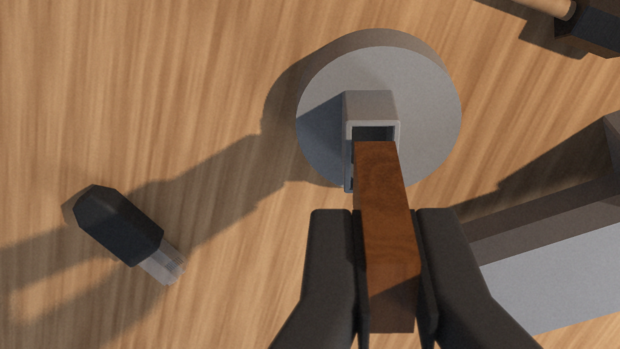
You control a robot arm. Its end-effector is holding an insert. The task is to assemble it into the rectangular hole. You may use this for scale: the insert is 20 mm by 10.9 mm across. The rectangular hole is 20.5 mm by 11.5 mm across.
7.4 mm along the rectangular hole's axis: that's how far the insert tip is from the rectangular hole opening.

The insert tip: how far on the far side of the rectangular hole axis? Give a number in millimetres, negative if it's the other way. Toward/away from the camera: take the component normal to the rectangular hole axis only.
0.0
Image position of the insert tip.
[373, 172]
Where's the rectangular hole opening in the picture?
[371, 158]
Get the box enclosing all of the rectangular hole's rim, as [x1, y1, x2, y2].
[350, 126, 393, 188]
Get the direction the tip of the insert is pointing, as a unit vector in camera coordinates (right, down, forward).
[0.01, -0.54, 0.84]
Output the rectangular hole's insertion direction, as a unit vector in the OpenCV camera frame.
[0.01, -0.54, 0.84]
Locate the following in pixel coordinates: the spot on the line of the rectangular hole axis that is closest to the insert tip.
[373, 172]
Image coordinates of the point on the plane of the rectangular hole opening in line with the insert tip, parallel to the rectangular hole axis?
[371, 158]
